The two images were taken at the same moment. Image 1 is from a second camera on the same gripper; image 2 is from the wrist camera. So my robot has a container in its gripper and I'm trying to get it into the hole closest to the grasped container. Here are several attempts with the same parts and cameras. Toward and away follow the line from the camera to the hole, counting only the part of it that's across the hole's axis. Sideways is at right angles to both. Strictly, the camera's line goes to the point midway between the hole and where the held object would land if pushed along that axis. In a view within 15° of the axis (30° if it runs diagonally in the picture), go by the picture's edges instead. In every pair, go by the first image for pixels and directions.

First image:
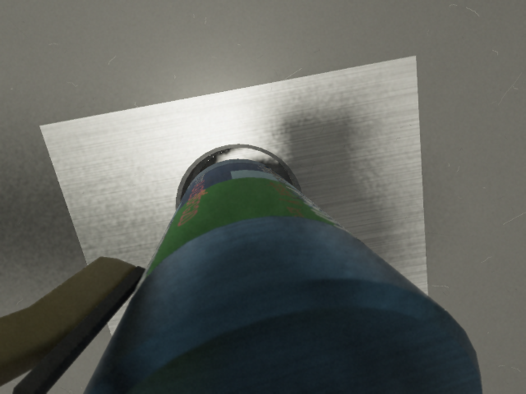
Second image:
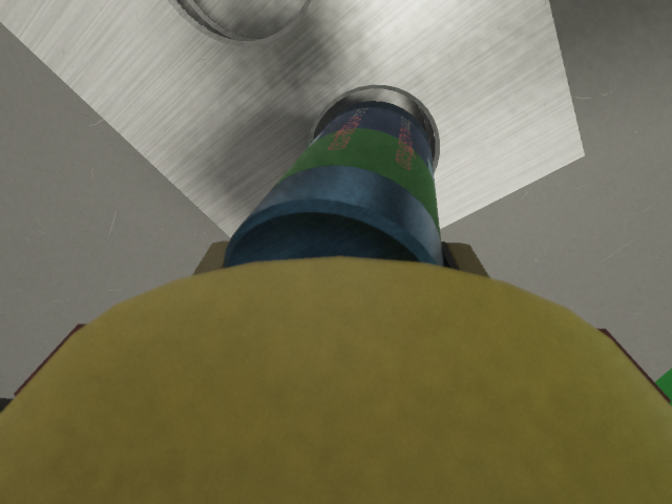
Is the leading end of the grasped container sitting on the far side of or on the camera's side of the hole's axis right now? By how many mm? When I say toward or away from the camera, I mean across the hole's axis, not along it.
Far side, 0.7 mm
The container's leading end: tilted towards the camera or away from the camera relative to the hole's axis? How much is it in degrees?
Towards, 1°
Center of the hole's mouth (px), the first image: (239, 209)

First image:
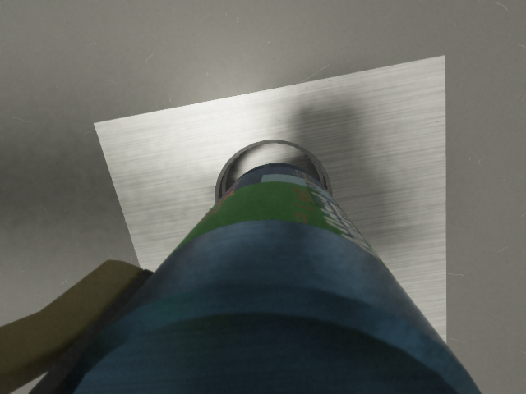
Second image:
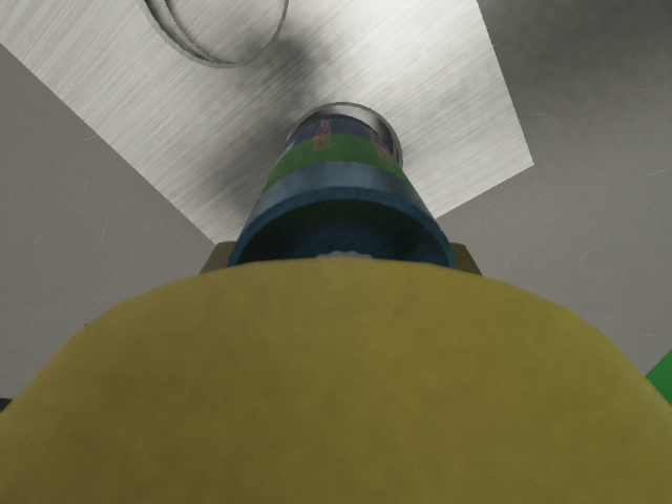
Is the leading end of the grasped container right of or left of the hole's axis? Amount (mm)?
Right, 1.9 mm
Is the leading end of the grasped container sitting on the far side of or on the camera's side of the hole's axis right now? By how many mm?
Far side, 4.9 mm
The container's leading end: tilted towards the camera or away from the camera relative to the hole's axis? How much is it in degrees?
Towards, 1°
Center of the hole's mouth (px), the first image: (273, 200)
